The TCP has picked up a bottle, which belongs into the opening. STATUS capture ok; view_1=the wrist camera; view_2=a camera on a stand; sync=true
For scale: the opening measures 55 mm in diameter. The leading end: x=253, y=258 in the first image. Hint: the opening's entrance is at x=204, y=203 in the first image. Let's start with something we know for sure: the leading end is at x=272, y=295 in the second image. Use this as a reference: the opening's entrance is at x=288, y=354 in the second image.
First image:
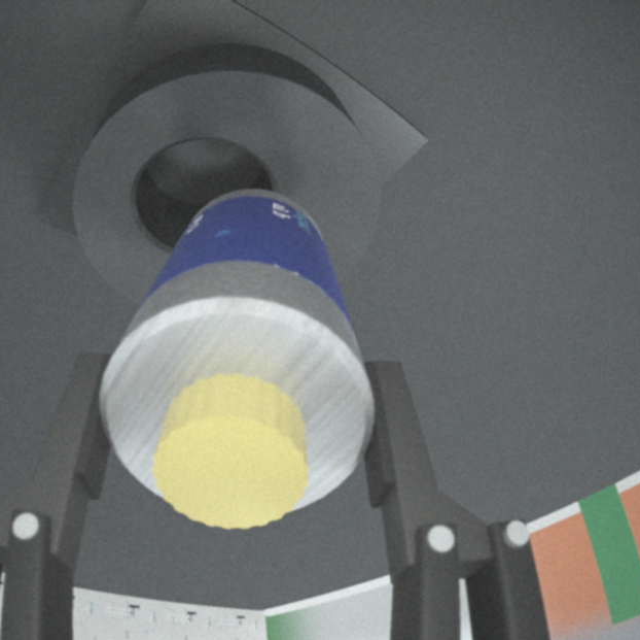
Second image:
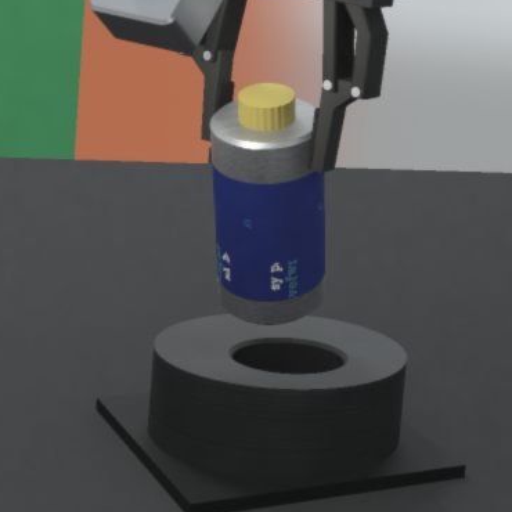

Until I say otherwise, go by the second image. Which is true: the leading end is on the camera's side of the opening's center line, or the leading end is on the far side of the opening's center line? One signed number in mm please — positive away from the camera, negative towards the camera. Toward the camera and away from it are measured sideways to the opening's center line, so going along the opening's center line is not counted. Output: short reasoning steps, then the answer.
The second image: leading end at x=272, y=295, opening at x=288, y=354
The first image: leading end at x=253, y=258, opening at x=204, y=203
Let g be the gap along the axis, d the offset away from the second image's camera, and s the offset to the right in the second image
s ≈ -10.4 mm
In the second image it looks 28.8 mm out along the axis: 0.95 g + 0.3 d = 28.8
In the first image it looks 18.1 mm across the axis (right is positive): 0.57 d - 0.82 s = 18.1
Solving: g = 25.0 mm, d = 16.8 mm
Final answer: 16.8
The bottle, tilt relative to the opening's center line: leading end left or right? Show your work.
Leading end at x=272, y=295
50 mm back along its center line: x=270, y=210
If it were straight, that would be at x=280, y=198
The difference has a component of 9.2 px left
At about 2.04 px/mm, that's 9.2 / 2.04 = 4.5 mm
Its back end leans asin(4.5 / 50) = 5° that way, so its leading end points right
Final answer: Right
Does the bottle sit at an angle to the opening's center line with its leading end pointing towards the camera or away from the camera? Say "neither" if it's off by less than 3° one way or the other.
Away
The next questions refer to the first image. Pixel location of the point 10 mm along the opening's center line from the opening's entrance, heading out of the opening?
x=204, y=217
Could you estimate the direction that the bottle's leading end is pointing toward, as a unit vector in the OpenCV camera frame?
[0.03, -0.57, 0.82]
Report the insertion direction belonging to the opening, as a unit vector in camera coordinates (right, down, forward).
[-0.07, -0.82, 0.57]
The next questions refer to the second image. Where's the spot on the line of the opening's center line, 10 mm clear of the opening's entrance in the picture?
x=290, y=335
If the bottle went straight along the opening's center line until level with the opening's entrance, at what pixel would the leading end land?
x=268, y=343
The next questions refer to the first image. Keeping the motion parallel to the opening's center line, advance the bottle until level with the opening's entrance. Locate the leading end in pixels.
x=248, y=220
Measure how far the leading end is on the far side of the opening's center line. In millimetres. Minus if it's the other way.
9.3
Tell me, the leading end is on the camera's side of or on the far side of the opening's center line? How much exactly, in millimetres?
Far side, 9.3 mm
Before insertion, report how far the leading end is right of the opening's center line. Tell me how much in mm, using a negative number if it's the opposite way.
17.4
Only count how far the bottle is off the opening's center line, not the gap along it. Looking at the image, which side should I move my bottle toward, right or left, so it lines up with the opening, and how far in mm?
Left, 17.4 mm
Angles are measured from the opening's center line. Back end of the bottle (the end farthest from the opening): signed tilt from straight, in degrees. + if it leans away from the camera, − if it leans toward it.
-21°
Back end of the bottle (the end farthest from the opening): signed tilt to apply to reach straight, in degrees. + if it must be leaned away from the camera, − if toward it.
21°
